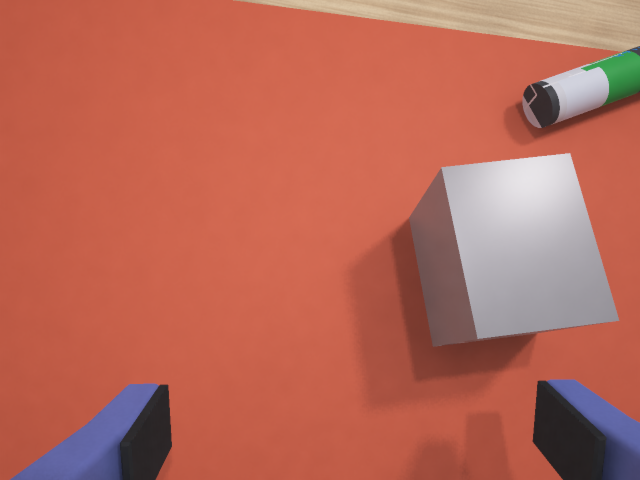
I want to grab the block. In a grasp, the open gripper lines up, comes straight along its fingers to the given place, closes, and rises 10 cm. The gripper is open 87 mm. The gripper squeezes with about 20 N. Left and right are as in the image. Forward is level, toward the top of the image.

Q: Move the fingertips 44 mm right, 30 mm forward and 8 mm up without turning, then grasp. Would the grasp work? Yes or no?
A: Yes

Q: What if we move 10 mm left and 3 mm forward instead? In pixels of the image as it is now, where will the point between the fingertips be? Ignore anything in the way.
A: [310, 400]

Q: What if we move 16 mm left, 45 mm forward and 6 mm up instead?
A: [287, 224]
